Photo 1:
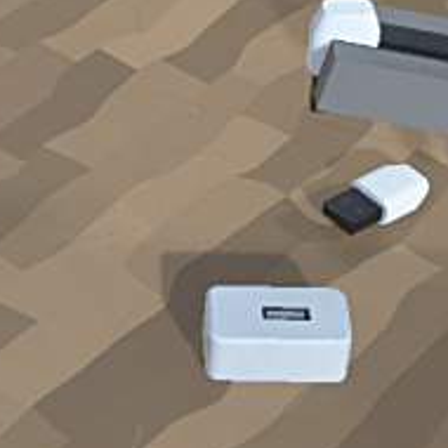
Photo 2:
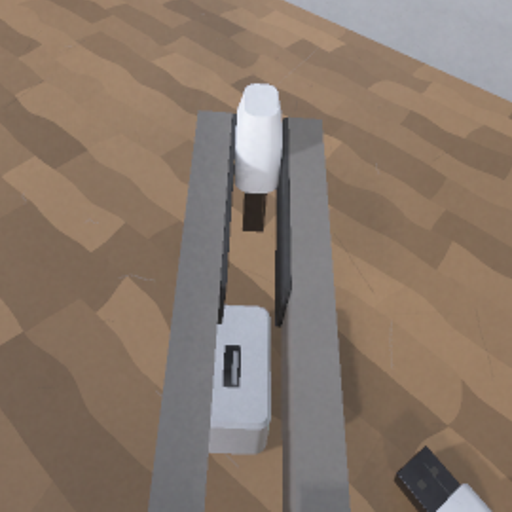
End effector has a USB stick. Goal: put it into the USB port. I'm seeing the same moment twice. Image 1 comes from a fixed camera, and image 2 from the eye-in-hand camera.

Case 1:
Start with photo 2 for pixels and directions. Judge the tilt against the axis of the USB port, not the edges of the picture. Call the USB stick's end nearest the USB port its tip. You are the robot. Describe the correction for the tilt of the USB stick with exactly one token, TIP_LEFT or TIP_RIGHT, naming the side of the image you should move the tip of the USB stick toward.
TIP_LEFT
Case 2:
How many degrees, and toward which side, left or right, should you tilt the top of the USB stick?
2 degrees, right
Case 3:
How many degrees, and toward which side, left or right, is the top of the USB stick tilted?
2 degrees, left
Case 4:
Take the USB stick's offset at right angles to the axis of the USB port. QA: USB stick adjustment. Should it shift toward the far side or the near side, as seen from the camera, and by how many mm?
Far side, 5.1 mm
